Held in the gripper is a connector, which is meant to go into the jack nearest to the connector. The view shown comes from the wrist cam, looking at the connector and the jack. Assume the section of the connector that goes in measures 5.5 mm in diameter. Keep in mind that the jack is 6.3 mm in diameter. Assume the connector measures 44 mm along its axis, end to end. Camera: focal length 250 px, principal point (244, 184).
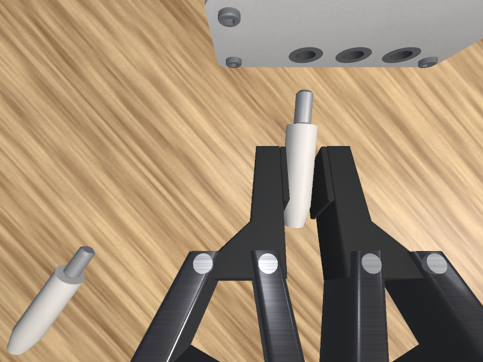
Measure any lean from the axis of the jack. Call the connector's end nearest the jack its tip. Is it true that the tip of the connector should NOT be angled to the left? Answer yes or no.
no
